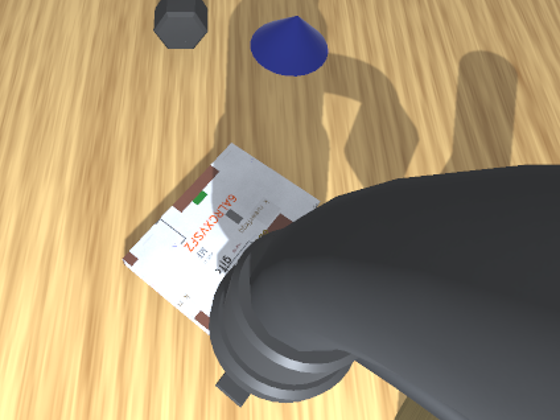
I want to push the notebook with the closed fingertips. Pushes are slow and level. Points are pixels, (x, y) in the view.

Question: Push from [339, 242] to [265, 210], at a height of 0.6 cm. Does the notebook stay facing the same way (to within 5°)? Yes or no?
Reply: No
